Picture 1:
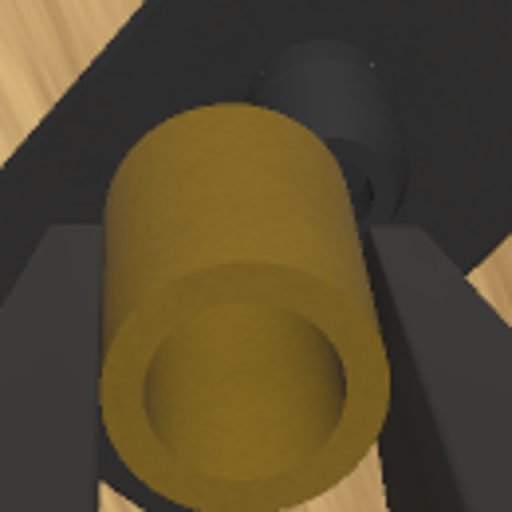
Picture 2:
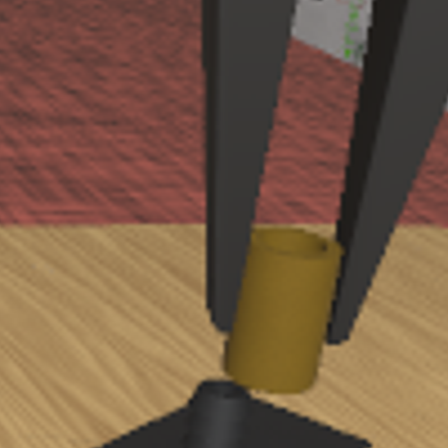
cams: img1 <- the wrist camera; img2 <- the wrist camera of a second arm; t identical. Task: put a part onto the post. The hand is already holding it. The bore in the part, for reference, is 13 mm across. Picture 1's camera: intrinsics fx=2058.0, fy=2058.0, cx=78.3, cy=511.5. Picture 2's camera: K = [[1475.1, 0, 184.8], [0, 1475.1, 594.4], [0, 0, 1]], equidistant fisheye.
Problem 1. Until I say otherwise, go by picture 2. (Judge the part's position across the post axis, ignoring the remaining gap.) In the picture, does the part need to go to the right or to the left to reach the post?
It needs to go to the left.
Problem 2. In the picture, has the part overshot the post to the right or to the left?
It has overshot to the right.
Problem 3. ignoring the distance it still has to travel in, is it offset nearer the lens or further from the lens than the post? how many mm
further from the lens, 2.1 mm
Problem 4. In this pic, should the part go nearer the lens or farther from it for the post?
Nearer
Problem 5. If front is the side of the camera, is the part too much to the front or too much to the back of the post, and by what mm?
Too much to the back, 2.1 mm.
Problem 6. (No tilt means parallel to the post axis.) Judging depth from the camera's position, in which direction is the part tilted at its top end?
Toward the camera's position
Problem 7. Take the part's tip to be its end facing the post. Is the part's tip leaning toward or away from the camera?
It's leaning away from the camera.
